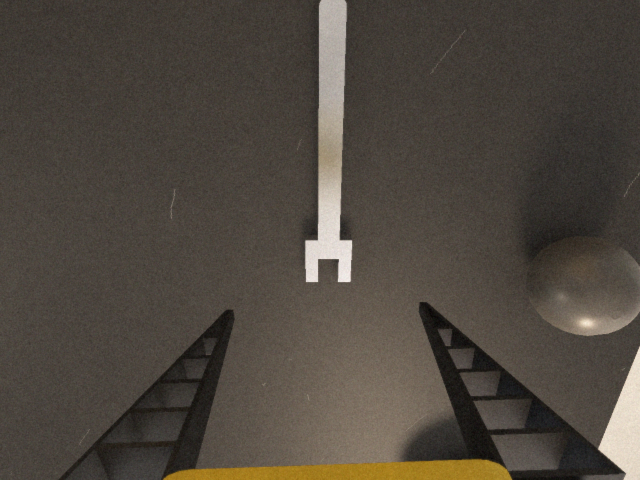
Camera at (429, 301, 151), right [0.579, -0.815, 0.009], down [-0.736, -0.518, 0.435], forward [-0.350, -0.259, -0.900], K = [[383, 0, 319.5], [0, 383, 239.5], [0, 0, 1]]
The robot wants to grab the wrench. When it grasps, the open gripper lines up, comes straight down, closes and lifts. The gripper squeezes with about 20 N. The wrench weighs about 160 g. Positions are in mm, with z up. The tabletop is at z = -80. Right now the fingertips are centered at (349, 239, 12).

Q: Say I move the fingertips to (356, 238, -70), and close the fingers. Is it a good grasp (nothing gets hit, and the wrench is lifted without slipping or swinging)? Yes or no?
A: No
